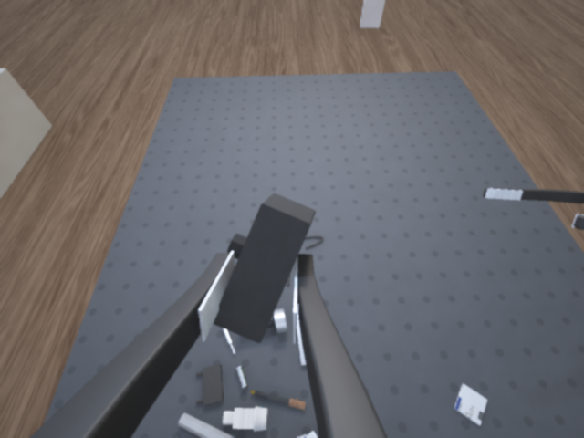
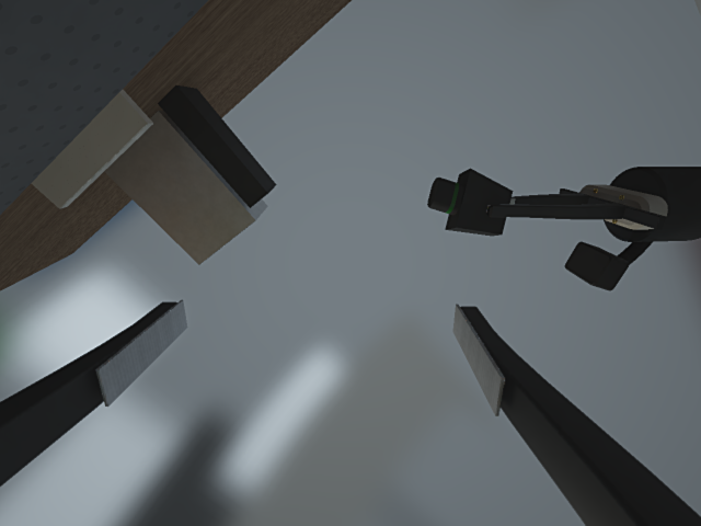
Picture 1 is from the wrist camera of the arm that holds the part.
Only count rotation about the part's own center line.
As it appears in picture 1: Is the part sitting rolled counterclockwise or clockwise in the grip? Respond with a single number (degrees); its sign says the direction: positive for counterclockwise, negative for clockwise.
-22.2
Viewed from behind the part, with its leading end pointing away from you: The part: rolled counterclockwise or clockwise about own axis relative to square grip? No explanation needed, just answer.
Clockwise
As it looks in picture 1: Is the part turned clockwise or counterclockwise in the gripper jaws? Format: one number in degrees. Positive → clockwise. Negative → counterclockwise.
+22.2
